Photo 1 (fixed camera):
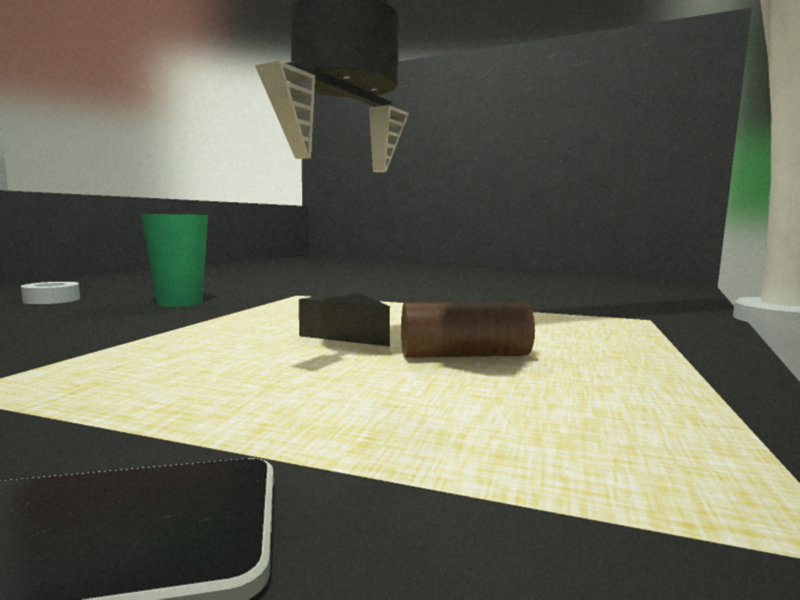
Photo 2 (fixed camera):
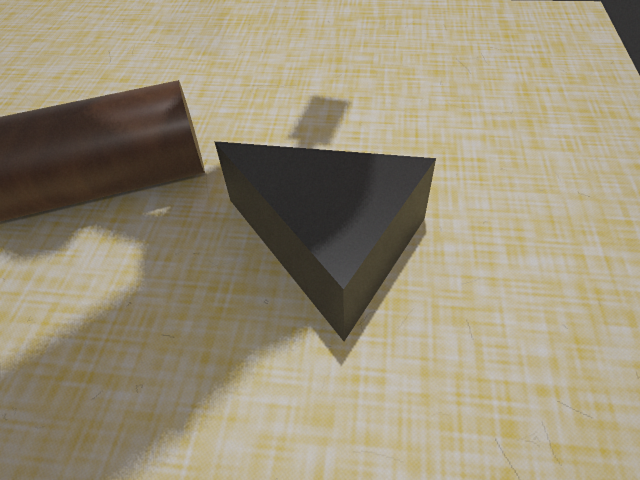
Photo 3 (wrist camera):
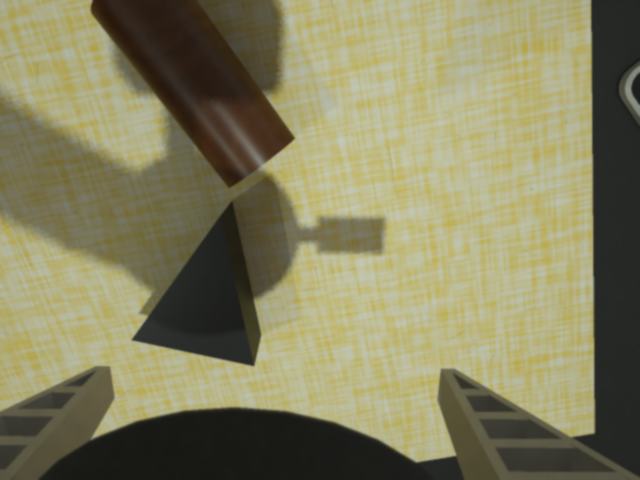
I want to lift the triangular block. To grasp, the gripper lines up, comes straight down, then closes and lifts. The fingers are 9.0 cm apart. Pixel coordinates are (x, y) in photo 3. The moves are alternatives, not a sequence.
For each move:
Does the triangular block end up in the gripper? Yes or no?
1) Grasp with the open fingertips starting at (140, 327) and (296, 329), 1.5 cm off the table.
Yes
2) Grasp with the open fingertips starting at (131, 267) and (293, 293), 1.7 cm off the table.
Yes
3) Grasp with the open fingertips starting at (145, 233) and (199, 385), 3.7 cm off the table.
No
